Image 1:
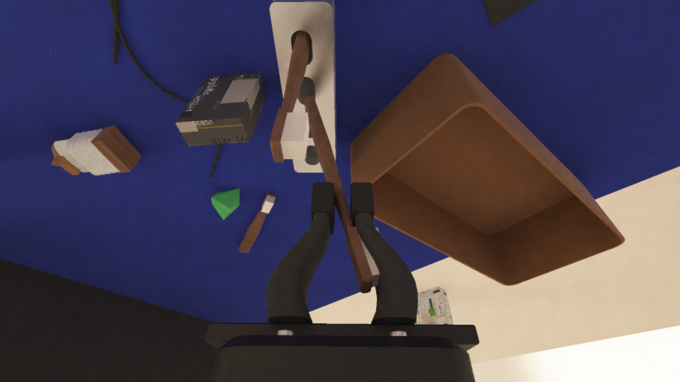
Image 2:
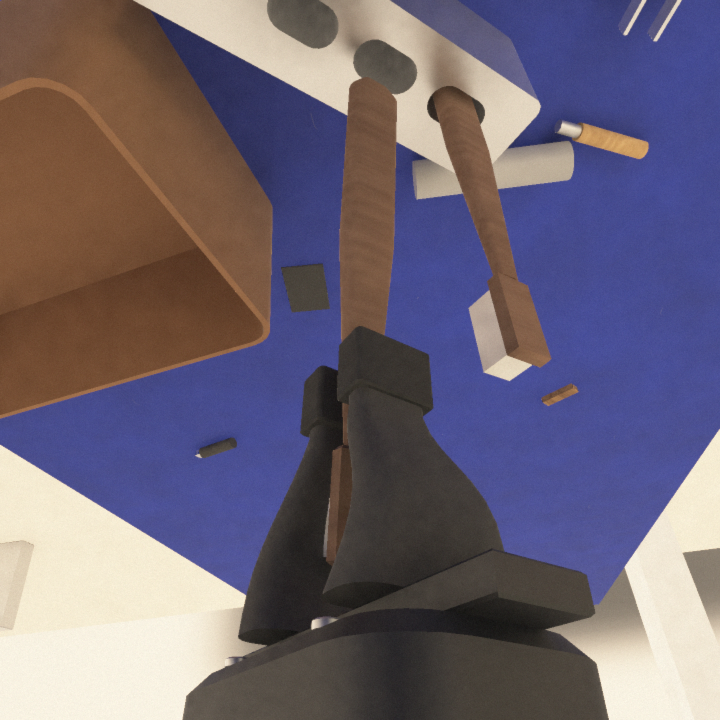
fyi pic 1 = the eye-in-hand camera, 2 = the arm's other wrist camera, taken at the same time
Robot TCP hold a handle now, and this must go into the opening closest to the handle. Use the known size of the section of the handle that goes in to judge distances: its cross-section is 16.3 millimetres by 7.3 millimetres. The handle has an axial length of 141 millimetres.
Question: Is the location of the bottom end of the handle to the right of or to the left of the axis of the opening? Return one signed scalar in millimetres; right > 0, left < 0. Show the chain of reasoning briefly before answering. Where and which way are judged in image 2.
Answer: Leading end at (373, 87), opening at (385, 68)
Gap along the axis ≈ 10.3 mm
Pushed straight in, it lands at (371, 69)
Its miss has a component of 14.7 px left
Scale that way ≈ 3.14 px/mm
Offset = 14.7 / 3.14 = 4.7 mm
Answer: -4.7

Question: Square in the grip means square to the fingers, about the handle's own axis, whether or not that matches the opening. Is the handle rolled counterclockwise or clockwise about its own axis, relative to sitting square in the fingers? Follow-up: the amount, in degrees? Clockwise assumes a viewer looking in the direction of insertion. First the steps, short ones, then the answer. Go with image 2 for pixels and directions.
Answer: Across its leading end, its midline runs from (360, 79) to (386, 94)
Square in the fingers, that would run from (360, 79) to (386, 94)
So it's rolled about 0°
Answer: 0°

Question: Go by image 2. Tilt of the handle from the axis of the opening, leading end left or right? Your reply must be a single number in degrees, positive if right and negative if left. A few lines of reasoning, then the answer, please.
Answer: Leading end at (373, 87)
50 mm back along its center line: (367, 219)
If it were straight, that would be at (390, 191)
The difference has a component of 27.9 px left
At about 3.74 px/mm, that's 27.9 / 3.74 = 7.5 mm
Its back end leans asin(7.5 / 50) = 9° that way, so its leading end points right
Answer: 9

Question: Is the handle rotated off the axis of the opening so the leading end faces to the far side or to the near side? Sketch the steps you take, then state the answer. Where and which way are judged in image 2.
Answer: If it were straight, the handle would be seen about 30° from end-on
It's seen about 41° from end-on
Its back end leans 41 - 30 = 11° to the far side, so its leading end points to the near side
Answer: near side

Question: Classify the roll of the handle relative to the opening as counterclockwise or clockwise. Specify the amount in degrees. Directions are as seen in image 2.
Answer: 0°
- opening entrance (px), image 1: (306, 91)
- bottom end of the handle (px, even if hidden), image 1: (309, 103)
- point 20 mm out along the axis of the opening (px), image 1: (303, 106)
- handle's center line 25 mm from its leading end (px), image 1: (315, 123)
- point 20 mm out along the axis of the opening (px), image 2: (392, 102)
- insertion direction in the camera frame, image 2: [-0.07, -0.82, 0.57]
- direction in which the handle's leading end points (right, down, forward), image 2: [0.04, -0.92, 0.39]
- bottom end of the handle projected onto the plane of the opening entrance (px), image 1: (310, 96)

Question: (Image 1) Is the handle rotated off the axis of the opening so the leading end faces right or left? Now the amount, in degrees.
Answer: 13° left

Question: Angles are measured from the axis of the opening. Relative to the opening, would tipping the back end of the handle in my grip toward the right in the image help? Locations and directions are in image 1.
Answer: No

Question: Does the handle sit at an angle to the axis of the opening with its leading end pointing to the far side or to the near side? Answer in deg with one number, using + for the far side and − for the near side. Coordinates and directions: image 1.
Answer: 4

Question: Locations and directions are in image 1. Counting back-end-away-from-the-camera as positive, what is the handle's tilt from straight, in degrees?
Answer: -4 degrees
